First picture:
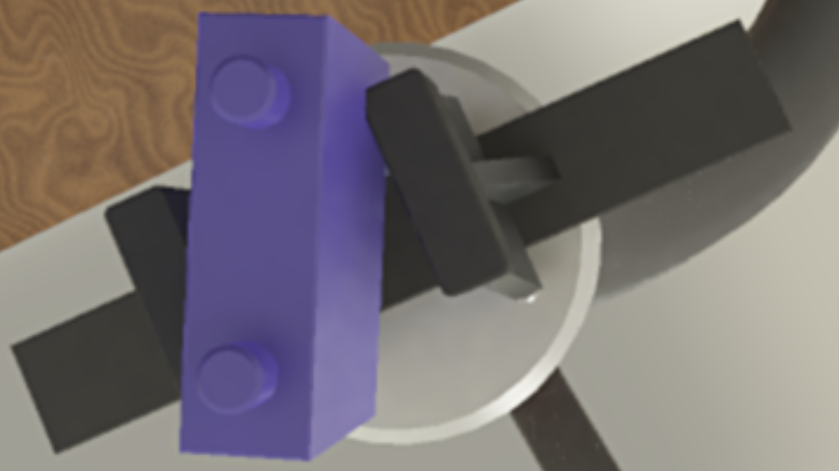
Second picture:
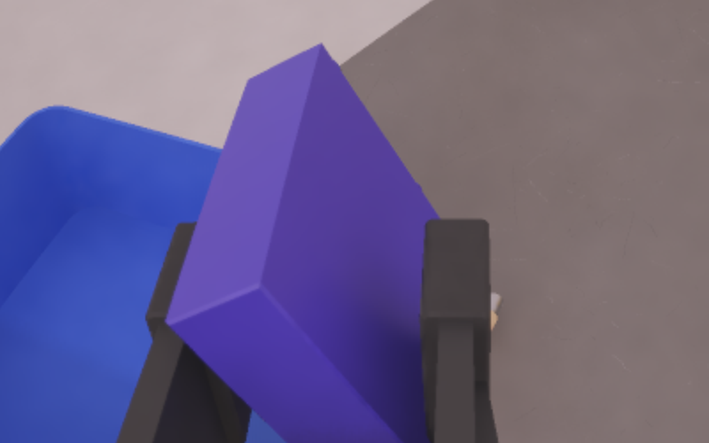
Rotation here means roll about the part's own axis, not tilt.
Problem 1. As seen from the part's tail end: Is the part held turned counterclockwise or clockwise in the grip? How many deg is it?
26° counterclockwise
